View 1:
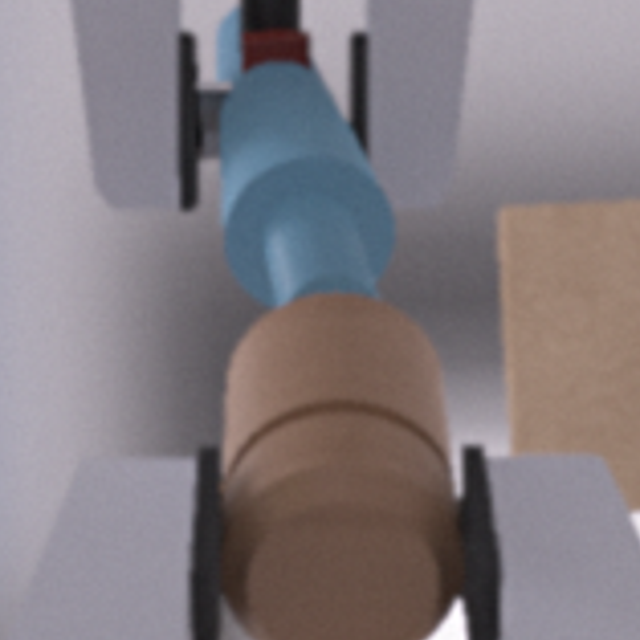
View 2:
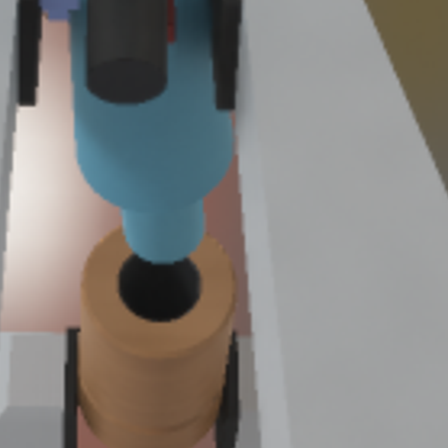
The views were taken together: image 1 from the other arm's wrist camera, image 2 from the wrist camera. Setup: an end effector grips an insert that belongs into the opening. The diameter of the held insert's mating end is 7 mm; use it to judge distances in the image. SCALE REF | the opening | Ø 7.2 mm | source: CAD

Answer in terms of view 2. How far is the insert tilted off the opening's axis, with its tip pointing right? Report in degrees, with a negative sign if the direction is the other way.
6

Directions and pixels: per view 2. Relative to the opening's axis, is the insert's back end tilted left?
Yes
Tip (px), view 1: (332, 319)
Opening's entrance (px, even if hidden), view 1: (335, 386)
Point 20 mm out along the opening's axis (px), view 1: (330, 257)
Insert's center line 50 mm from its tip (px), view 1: (263, 66)
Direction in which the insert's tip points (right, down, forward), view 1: [0.11, 0.43, -0.89]
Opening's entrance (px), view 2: (159, 283)
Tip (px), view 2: (164, 228)
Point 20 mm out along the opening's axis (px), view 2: (170, 167)
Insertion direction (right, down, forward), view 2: [-0.04, 0.64, 0.76]
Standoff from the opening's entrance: 10 mm
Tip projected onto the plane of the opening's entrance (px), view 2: (159, 283)
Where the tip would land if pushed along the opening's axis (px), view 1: (335, 386)
